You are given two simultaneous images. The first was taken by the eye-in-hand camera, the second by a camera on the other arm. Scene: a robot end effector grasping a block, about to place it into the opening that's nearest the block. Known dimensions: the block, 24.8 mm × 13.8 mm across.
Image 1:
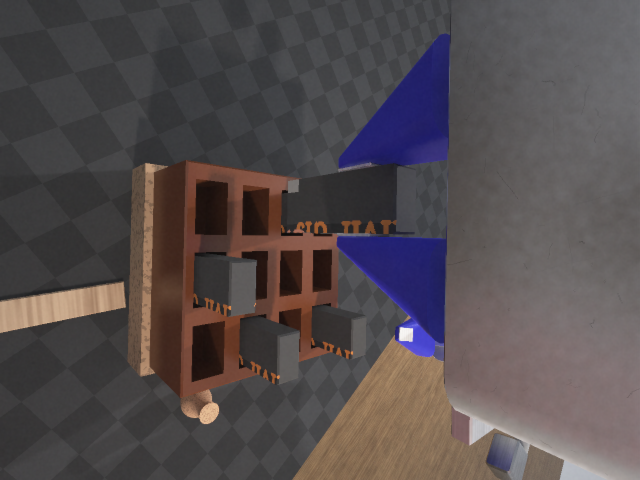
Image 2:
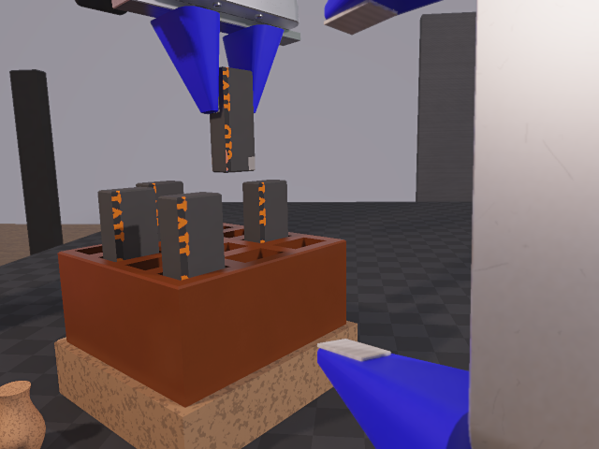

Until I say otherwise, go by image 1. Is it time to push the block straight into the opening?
Yes. It's lined up and straight, so slide it straight in.

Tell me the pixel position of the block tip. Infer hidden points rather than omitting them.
(297, 207)

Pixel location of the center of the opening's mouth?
(256, 210)

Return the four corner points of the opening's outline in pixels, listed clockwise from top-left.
(243, 184), (269, 188), (268, 235), (241, 235)

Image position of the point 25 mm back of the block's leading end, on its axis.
(332, 205)

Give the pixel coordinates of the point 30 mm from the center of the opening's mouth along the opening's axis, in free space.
(286, 208)

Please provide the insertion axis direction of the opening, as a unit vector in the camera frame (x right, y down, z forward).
[-0.68, -0.01, 0.74]

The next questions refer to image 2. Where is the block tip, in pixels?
(234, 171)

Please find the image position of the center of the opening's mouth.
(237, 233)

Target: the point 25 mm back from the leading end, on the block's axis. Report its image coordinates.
(232, 132)

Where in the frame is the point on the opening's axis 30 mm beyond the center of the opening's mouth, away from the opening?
(235, 187)

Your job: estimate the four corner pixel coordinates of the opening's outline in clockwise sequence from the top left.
(211, 235), (243, 228), (262, 231), (229, 238)

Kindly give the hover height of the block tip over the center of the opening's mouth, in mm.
40.2

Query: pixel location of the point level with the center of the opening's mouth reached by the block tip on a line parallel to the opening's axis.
(236, 232)

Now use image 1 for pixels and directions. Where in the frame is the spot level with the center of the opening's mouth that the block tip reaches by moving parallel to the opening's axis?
(255, 210)
